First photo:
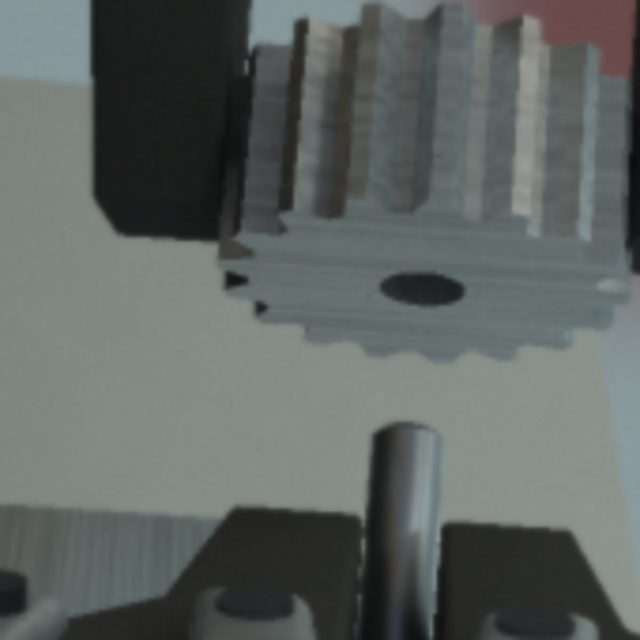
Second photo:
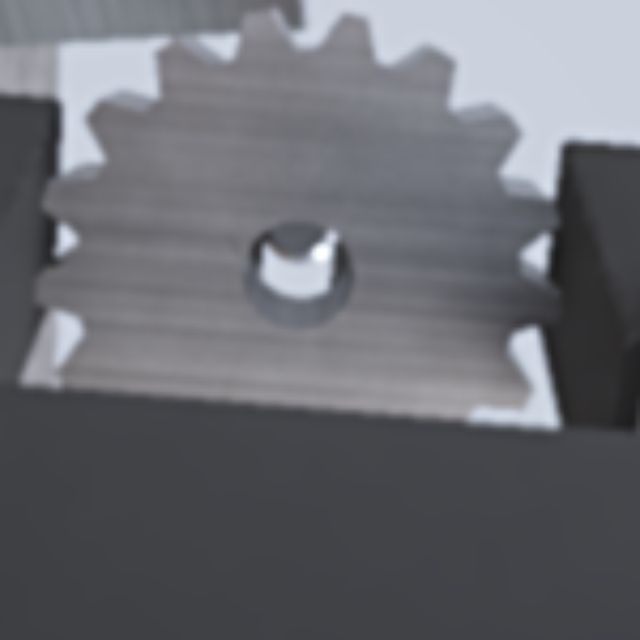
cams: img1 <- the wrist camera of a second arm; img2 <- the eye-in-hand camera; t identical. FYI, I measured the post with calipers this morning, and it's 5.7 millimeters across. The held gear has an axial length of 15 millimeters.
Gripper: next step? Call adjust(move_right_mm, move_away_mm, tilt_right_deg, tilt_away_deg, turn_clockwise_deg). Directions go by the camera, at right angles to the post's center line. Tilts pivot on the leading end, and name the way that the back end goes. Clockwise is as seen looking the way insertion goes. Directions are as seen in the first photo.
adjust(-0.3, 0.3, 0, 0, 0)
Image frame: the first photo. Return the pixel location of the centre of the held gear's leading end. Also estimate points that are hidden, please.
(422,289)
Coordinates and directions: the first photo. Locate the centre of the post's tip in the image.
(408,431)
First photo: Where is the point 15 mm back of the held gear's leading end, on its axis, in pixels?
(434,114)
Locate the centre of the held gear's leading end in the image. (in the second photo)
(301,247)
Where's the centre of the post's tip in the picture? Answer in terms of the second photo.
(299,226)
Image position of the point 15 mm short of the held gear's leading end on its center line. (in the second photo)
(298,275)
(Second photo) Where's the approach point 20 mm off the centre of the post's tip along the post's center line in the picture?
(296,256)
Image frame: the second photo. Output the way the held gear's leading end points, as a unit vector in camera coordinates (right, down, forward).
[0.01, -0.14, 0.99]
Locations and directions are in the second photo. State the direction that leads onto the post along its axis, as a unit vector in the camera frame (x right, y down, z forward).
[0.01, -0.13, 0.99]
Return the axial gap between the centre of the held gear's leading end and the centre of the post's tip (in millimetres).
12 mm
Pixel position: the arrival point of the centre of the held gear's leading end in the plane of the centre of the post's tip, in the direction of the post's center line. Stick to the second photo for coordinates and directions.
(302,230)
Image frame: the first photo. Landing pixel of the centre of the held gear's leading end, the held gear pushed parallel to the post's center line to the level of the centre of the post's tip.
(412,430)
